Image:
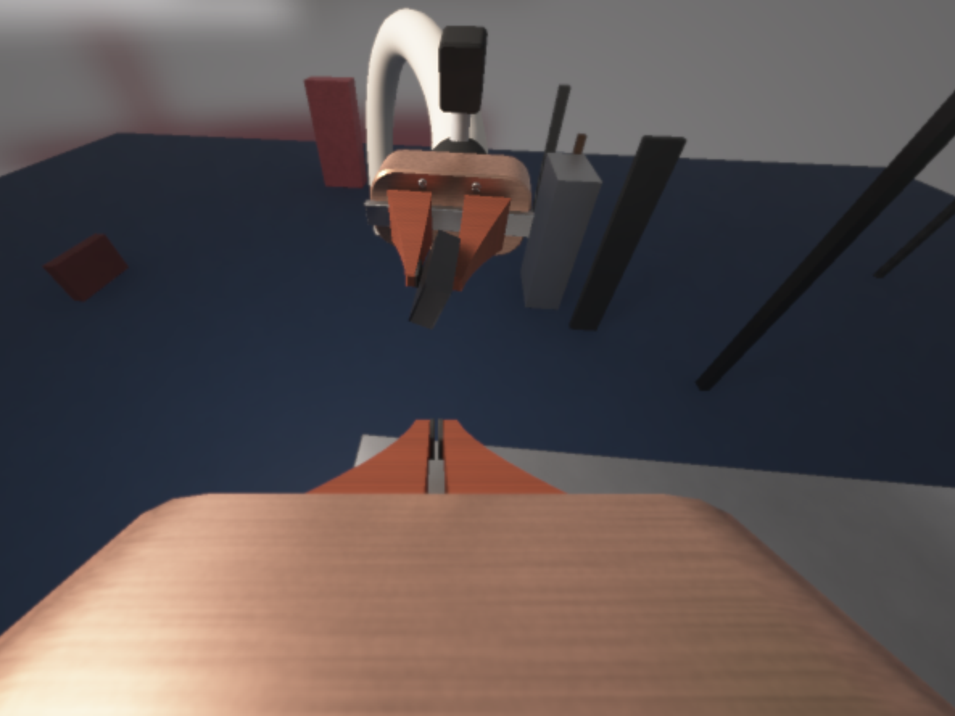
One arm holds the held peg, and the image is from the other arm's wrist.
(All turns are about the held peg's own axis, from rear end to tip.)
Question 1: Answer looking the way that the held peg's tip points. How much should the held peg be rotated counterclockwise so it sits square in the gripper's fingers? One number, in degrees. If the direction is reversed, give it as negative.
-20
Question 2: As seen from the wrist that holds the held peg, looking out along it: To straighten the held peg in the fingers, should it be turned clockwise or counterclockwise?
Clockwise
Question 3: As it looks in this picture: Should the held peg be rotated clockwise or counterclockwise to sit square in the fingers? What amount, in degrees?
Counterclockwise, 20°
